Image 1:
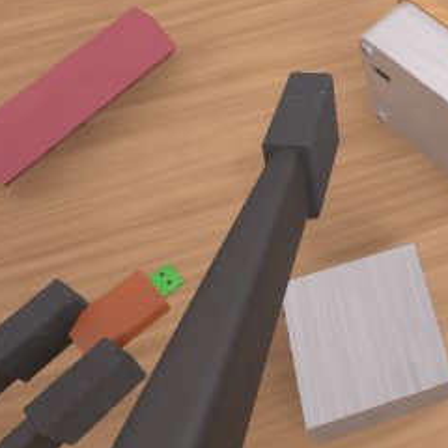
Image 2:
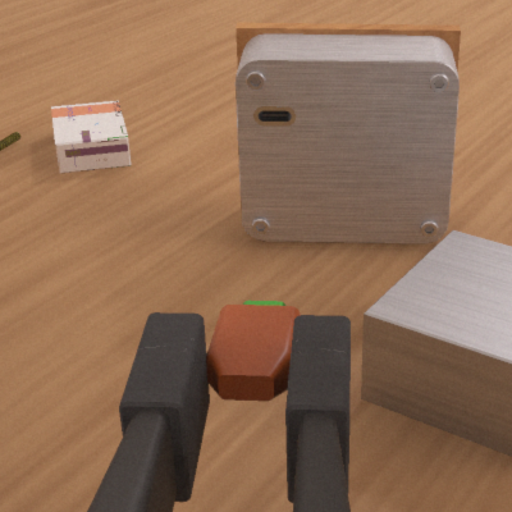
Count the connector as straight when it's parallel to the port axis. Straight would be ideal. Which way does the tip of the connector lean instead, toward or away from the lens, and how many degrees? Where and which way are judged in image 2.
Away from the lens, 7°
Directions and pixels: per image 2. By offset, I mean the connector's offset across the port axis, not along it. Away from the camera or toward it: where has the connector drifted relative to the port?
Away from it
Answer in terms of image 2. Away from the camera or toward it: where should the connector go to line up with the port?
Toward it
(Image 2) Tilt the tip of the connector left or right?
Left
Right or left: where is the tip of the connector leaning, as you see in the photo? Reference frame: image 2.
right
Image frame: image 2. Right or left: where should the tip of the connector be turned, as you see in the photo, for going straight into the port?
left
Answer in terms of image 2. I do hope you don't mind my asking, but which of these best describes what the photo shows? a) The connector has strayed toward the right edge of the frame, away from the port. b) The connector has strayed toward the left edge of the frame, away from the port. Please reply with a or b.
a
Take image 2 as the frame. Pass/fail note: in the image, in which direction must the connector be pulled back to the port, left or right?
Left
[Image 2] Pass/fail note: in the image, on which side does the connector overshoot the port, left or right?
Right
